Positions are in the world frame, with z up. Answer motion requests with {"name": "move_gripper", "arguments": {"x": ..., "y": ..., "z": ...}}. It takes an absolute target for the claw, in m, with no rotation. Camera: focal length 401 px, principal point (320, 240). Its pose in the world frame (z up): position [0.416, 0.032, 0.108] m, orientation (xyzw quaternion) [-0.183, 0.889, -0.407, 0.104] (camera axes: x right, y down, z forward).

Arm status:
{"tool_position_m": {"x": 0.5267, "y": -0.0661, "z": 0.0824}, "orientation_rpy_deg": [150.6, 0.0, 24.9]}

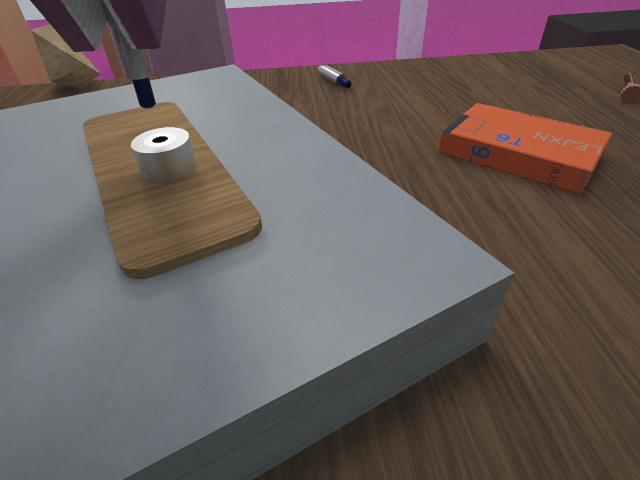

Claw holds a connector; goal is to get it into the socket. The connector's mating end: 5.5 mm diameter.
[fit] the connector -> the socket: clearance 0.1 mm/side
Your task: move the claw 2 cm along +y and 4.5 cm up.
{"name": "move_gripper", "arguments": {"x": 0.5267, "y": -0.0461, "z": 0.1274}}
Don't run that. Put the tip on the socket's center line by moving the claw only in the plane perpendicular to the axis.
{"name": "move_gripper", "arguments": {"x": 0.5200, "y": -0.0607, "z": 0.0824}}
